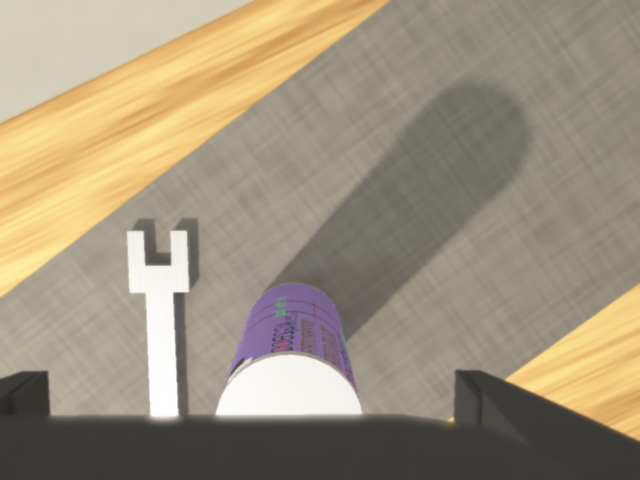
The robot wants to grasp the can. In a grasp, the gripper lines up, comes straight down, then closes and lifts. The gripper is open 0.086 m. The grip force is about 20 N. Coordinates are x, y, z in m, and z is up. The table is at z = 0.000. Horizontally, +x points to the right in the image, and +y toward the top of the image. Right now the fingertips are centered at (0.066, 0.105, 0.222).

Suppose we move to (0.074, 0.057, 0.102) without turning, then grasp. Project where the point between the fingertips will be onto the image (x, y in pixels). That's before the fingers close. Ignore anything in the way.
(298, 403)

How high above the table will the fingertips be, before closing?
0.102 m

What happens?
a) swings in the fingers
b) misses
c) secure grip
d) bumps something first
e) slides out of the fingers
c

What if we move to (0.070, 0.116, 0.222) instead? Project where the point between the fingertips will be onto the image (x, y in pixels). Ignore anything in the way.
(275, 348)

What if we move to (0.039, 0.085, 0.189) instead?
(166, 425)

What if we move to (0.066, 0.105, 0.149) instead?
(270, 316)
